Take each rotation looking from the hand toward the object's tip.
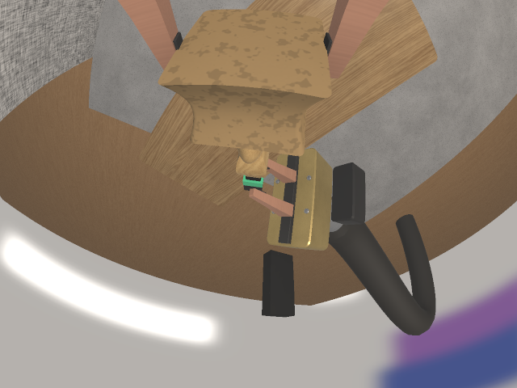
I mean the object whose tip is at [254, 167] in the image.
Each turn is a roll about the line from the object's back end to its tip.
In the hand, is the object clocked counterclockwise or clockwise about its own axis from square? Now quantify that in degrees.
6.9 degrees clockwise
